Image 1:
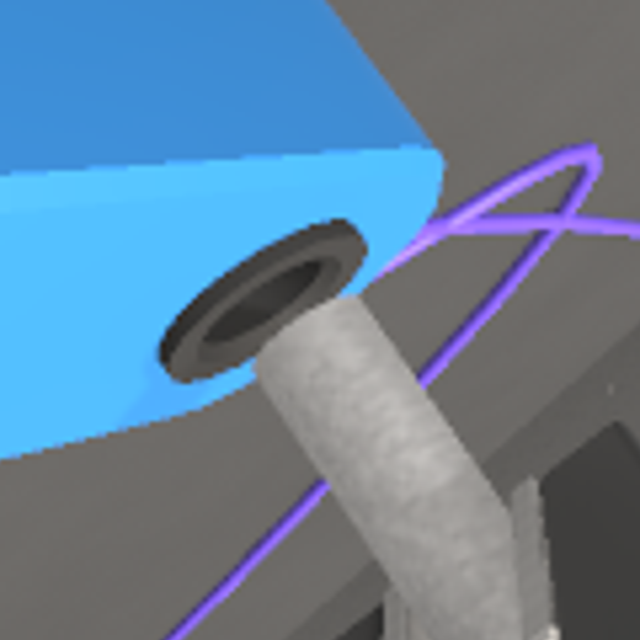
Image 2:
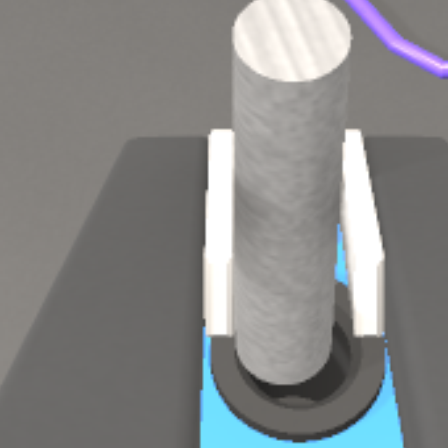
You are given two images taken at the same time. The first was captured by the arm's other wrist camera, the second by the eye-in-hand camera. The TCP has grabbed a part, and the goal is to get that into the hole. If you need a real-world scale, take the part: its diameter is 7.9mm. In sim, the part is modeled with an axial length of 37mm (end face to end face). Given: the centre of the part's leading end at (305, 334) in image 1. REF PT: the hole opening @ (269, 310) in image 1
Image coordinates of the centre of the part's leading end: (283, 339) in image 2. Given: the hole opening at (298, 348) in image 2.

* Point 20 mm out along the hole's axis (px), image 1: (452, 579)
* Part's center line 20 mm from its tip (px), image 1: (493, 610)
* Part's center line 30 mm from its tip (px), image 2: (289, 106)
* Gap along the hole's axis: 3.0 mm
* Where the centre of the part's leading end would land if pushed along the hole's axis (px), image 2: (282, 358)
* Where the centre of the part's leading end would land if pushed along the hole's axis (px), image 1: (279, 296)

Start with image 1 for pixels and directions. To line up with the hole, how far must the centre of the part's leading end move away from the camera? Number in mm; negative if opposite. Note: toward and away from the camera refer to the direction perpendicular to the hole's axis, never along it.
+1.2

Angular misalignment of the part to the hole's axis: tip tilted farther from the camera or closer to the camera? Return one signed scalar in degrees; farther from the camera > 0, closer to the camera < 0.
0

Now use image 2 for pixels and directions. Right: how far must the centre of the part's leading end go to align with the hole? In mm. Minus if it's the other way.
+1.2

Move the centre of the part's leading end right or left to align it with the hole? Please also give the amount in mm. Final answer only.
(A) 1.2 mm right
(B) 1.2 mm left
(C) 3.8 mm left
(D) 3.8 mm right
A
